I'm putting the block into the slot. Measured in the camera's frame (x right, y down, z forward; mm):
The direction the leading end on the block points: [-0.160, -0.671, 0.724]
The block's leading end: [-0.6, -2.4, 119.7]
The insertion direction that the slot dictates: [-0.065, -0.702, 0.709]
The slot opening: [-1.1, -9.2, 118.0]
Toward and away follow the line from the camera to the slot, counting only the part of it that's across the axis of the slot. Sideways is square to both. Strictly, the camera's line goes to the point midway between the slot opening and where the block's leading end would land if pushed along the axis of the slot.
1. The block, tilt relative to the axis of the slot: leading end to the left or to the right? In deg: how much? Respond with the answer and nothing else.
6 deg left

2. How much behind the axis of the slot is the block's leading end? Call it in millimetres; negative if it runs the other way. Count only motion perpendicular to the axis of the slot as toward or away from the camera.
+6

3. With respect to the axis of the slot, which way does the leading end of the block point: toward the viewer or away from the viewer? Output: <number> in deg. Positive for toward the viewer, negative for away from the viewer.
-2
